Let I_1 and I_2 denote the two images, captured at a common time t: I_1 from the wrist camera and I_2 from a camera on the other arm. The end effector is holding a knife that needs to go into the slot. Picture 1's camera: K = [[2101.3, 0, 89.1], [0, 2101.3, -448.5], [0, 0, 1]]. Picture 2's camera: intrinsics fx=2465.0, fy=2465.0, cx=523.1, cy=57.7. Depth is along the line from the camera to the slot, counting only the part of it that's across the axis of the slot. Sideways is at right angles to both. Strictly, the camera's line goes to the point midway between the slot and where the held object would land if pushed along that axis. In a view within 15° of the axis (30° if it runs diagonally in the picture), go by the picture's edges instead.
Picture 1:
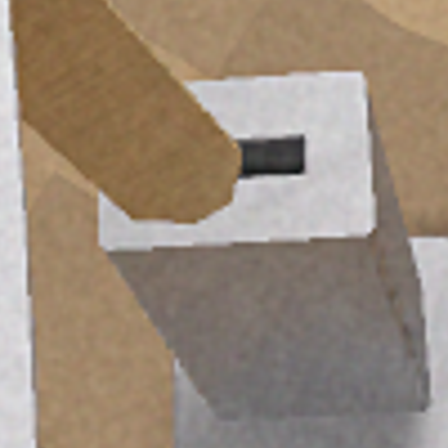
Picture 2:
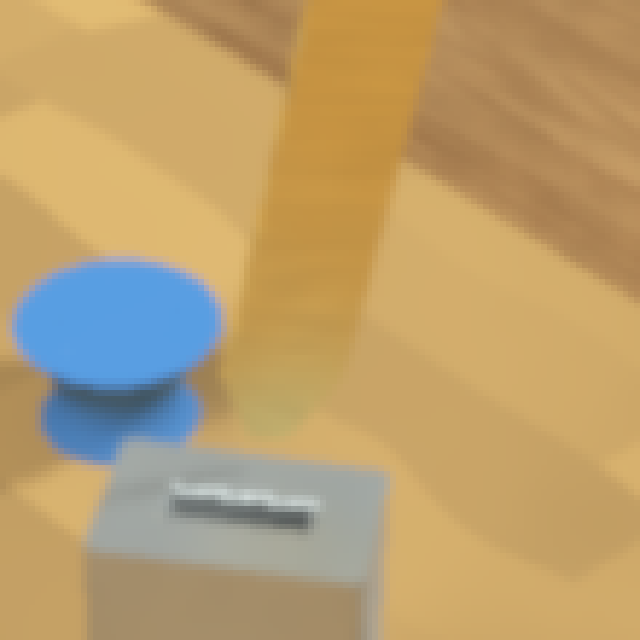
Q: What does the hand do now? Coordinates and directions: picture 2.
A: Swing the knife's rear end 9° left and 3° to the far side, pivoting on its leading end. Turn it 24° clockwise, as seen from its rear end. Shift the knife 2.7 mm left and 6.0 mm to the near side. Then slide it straight in.
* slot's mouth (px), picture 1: (232, 159)
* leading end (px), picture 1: (212, 210)
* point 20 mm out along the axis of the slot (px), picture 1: (198, 85)
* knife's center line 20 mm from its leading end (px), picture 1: (139, 136)
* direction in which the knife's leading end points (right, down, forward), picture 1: [0.37, 0.56, 0.74]
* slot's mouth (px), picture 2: (240, 509)
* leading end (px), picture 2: (268, 436)
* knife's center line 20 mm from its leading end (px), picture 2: (305, 284)
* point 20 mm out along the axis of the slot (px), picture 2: (242, 348)
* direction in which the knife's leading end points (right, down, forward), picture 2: [-0.23, 0.81, 0.55]
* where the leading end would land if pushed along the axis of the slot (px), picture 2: (267, 468)
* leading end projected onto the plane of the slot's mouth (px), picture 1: (219, 224)
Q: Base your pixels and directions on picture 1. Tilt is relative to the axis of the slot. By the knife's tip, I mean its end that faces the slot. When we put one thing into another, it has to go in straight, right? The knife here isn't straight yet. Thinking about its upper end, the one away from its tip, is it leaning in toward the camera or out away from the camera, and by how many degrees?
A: Out away from the camera, 5 degrees.
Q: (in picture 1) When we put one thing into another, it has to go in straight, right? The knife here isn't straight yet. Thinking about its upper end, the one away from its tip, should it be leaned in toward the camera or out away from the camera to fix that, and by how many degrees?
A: In toward the camera, 5 degrees.
